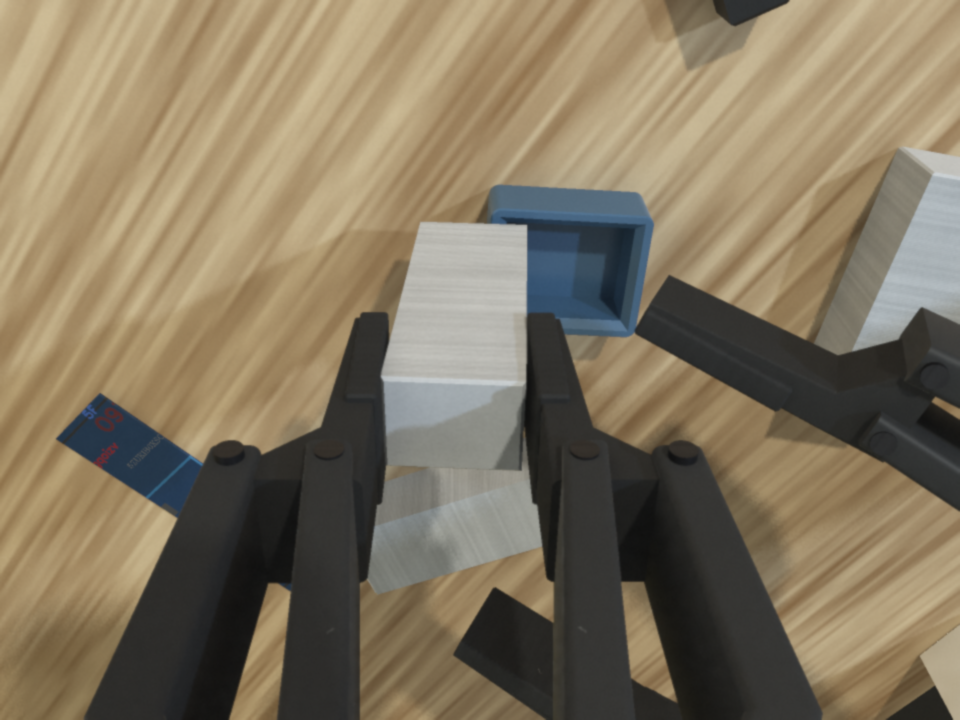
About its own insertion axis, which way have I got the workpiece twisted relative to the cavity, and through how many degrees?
Counterclockwise, through 3 degrees.
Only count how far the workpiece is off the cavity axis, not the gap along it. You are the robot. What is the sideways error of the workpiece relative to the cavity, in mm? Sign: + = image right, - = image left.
-22.5 mm
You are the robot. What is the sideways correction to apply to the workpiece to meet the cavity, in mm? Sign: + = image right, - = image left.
+22.5 mm
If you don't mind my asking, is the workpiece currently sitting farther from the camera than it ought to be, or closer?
closer
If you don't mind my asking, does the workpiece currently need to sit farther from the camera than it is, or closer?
farther
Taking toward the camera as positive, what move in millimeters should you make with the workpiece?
-8.9 mm
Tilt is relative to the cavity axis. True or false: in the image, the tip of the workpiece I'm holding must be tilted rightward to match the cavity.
False
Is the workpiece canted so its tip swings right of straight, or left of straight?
Right
